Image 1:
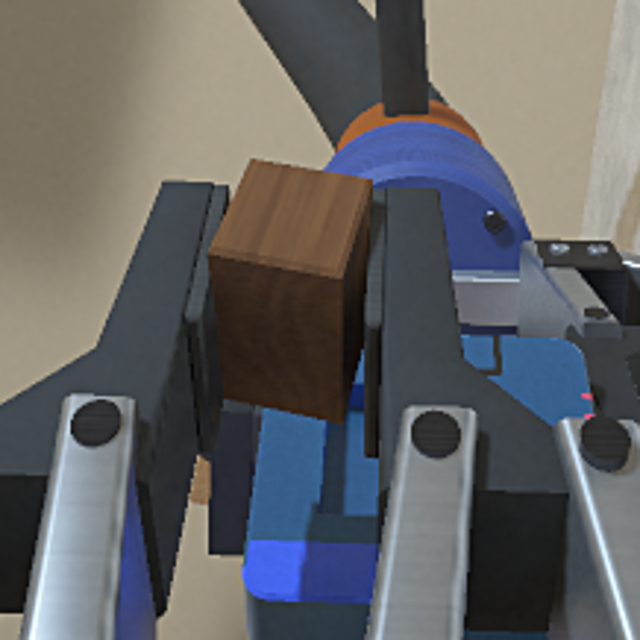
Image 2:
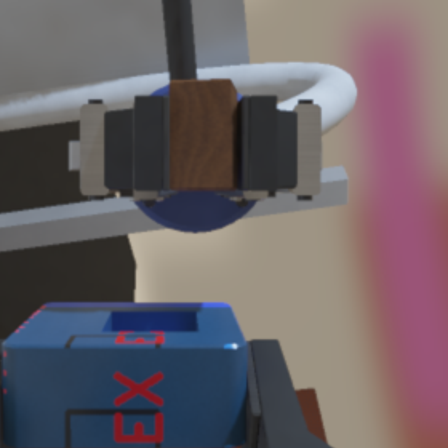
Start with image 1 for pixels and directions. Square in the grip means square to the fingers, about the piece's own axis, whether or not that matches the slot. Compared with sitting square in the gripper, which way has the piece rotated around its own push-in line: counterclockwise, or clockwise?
It has rotated clockwise, by 11 degrees.
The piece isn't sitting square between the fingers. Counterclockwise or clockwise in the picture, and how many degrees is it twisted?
Clockwise, 11°
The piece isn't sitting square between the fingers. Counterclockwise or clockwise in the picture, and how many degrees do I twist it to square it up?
Counterclockwise, 11°
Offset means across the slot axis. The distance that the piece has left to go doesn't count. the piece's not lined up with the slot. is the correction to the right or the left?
to the right
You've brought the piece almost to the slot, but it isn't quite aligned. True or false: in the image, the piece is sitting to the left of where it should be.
True
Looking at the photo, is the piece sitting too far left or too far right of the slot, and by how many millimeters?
Too far left, 13 mm
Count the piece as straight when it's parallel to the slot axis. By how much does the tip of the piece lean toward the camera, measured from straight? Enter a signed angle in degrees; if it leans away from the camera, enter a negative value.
-2°
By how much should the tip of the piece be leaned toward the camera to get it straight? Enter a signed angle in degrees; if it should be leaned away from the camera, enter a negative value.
2°
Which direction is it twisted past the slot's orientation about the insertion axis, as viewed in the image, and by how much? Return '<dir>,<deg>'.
clockwise,11
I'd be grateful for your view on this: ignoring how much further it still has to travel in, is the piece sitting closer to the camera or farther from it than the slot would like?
closer
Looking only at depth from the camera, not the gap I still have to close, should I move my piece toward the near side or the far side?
Toward the far side.
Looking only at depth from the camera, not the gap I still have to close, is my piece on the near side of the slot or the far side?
It's on the near side.
